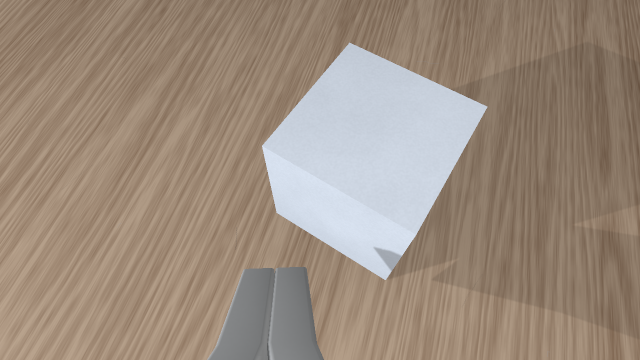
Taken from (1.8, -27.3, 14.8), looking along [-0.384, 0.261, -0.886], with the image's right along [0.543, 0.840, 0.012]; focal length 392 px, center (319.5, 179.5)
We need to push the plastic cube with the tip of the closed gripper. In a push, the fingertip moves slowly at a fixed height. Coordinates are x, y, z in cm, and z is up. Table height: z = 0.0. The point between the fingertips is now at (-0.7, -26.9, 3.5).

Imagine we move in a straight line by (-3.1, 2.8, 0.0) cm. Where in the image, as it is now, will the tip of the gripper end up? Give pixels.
(303, 165)

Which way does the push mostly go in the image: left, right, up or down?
up

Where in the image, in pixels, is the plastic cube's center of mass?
(368, 166)

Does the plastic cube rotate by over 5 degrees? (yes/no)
yes

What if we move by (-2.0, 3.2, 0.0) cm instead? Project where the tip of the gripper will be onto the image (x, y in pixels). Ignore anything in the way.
(331, 186)

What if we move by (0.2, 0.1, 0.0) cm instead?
(281, 297)

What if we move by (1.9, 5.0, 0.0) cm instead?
(453, 255)

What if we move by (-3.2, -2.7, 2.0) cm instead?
(110, 226)

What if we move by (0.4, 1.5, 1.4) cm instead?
(328, 263)

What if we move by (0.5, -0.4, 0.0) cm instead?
(273, 317)
